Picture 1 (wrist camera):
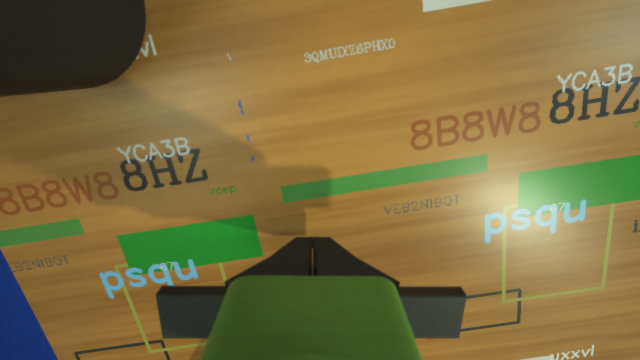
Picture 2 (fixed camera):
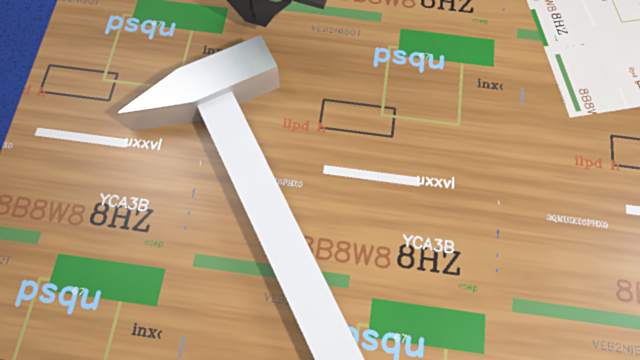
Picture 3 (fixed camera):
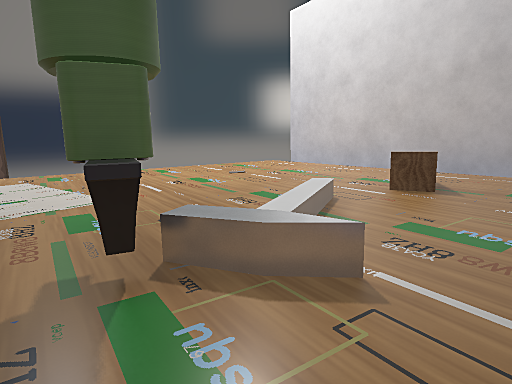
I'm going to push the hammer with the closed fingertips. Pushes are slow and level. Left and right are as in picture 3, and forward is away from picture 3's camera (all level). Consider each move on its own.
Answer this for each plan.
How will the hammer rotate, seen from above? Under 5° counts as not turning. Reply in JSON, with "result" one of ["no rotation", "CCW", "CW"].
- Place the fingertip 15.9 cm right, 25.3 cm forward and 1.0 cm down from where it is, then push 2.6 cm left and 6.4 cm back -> {"result": "no rotation"}
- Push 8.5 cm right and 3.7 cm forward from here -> {"result": "CW"}
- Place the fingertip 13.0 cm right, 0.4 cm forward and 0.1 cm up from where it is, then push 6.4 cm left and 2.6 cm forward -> {"result": "no rotation"}
